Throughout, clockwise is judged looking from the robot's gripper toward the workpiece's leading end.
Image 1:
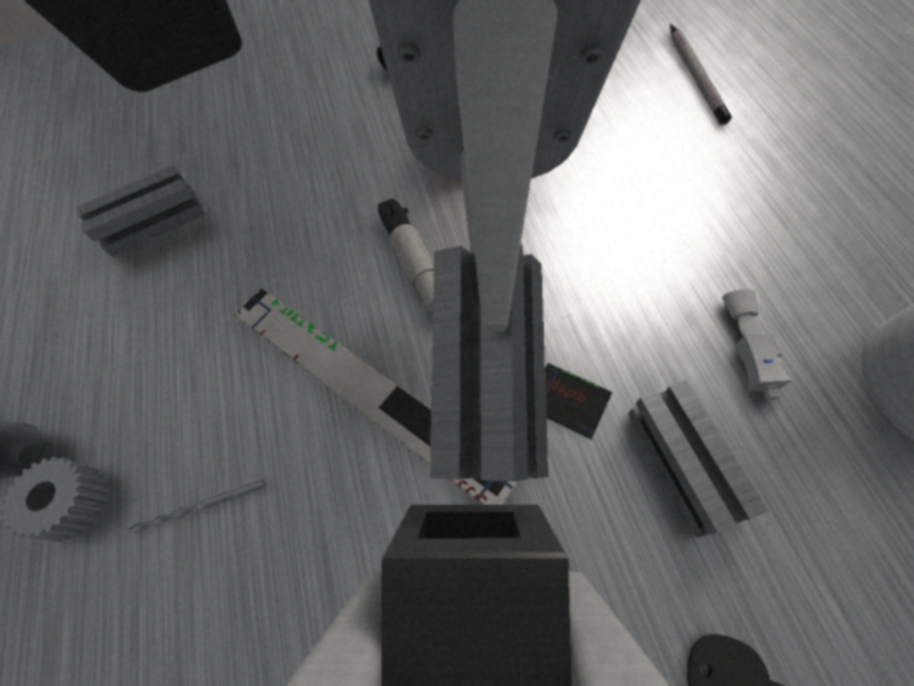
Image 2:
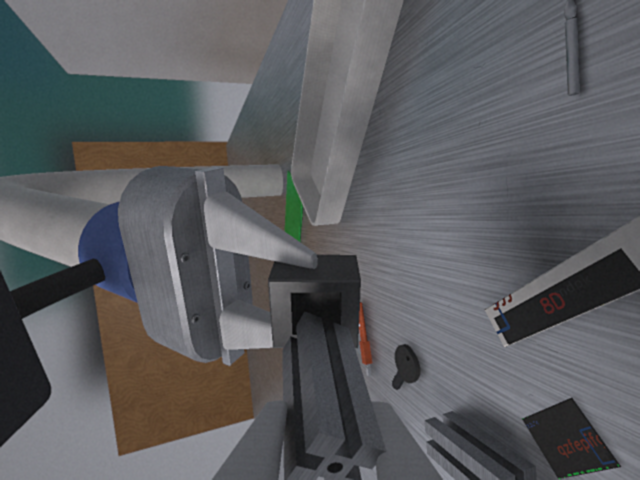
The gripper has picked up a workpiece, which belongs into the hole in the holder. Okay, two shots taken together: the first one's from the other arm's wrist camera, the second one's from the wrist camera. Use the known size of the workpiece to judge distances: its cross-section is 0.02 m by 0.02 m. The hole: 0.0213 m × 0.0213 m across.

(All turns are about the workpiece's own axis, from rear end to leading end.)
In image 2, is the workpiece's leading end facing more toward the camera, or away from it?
Away
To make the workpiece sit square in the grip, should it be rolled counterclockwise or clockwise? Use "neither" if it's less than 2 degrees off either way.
Counterclockwise
